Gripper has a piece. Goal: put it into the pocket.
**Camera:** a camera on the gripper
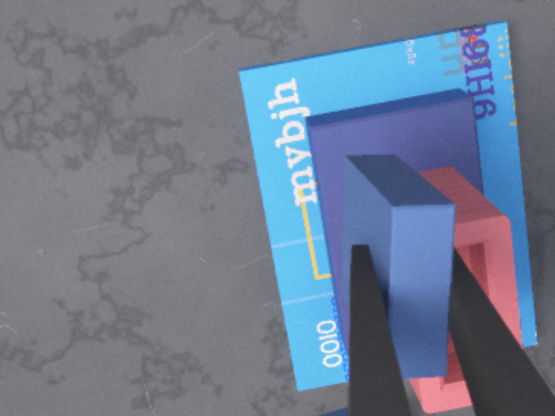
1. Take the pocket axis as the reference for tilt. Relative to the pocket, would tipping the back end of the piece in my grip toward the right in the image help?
No
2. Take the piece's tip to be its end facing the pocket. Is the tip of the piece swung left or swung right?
It's swung left.
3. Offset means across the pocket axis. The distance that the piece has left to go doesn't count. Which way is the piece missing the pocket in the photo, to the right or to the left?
It's missing it to the left.
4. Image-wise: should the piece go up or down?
Down
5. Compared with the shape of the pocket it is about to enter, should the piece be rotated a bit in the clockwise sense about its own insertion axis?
No
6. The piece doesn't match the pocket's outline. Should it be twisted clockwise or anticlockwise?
anticlockwise
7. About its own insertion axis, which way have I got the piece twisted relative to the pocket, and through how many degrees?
Clockwise, through 10 degrees.
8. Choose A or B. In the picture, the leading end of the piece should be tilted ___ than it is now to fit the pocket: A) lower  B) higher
B
